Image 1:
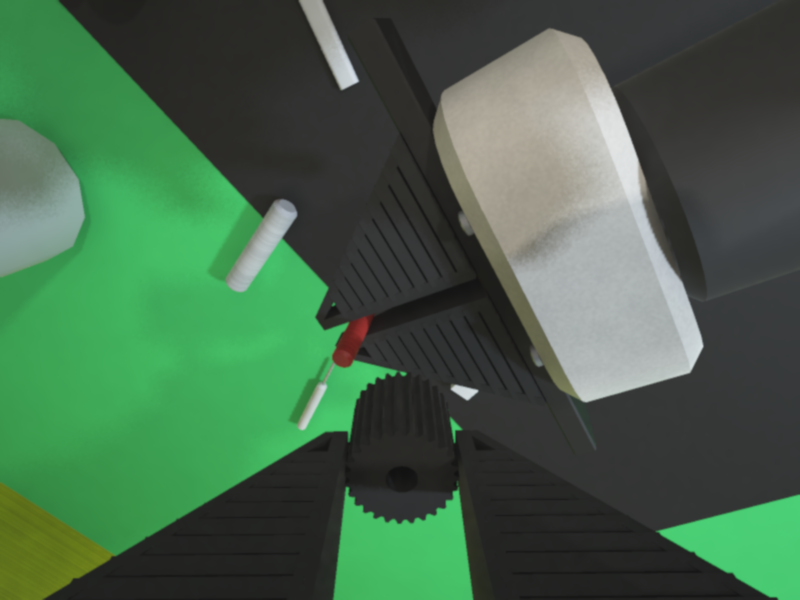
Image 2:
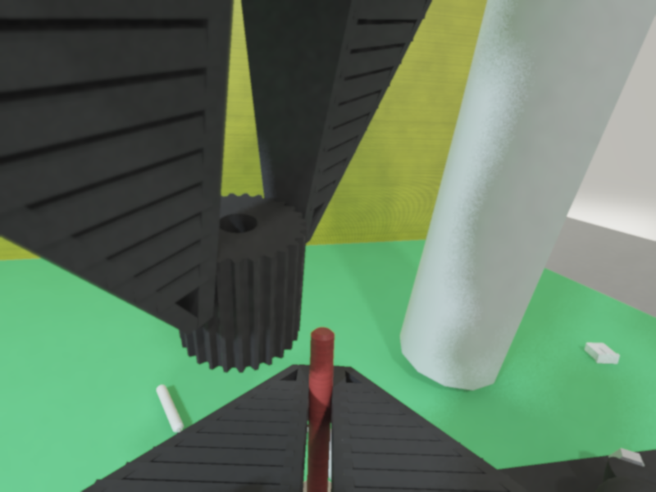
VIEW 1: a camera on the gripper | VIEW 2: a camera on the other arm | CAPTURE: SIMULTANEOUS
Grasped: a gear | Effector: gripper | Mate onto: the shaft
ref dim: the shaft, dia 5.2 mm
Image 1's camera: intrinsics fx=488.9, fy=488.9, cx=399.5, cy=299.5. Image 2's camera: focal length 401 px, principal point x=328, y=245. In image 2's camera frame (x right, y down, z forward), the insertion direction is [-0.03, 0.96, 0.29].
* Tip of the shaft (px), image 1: x=341, y=361
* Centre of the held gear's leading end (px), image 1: x=401, y=413
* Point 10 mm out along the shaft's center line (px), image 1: x=327, y=389
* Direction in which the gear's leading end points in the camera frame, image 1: [0.00, -0.35, 0.94]
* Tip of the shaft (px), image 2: x=322, y=330
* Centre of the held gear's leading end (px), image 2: x=241, y=326
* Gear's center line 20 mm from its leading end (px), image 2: x=238, y=232
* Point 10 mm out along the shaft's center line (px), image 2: x=324, y=286
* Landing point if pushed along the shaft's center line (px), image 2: x=242, y=352
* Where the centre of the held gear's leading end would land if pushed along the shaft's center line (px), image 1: x=405, y=396

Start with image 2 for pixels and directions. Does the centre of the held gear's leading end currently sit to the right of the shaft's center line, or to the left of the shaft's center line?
Left

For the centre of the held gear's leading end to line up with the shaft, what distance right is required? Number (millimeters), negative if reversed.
+15.8

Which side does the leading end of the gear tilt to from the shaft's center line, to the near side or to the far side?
Far side

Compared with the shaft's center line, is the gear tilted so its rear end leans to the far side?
No

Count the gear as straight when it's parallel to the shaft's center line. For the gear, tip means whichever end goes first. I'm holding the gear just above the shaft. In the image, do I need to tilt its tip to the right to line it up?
Yes

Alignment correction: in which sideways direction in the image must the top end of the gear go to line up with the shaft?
Left

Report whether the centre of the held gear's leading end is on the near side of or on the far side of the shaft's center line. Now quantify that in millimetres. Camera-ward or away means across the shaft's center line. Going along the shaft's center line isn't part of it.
Near side, 7.5 mm

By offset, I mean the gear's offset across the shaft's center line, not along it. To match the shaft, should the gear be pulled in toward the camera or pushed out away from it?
Pushed out

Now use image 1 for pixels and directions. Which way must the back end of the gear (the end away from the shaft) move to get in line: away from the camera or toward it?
Away from the camera

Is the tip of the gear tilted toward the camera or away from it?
away
